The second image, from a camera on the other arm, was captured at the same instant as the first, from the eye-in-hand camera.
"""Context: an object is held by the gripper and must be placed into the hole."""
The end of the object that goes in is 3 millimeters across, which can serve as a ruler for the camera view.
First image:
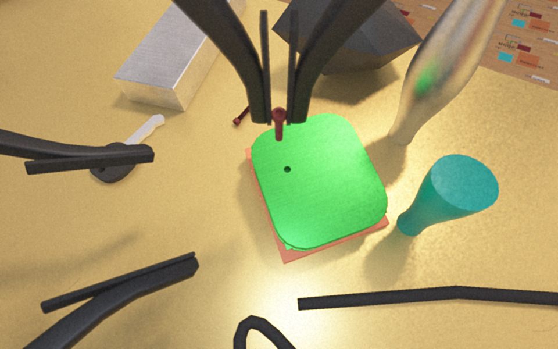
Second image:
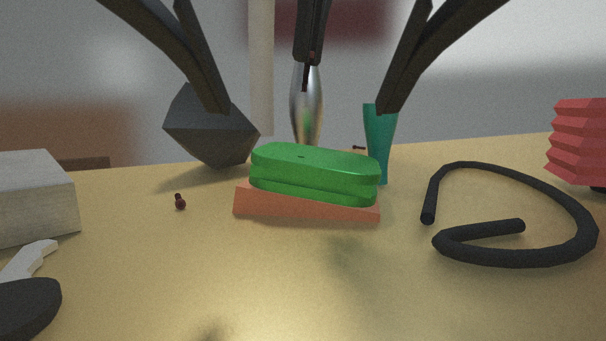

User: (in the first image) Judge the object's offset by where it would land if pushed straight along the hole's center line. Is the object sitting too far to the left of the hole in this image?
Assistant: Yes
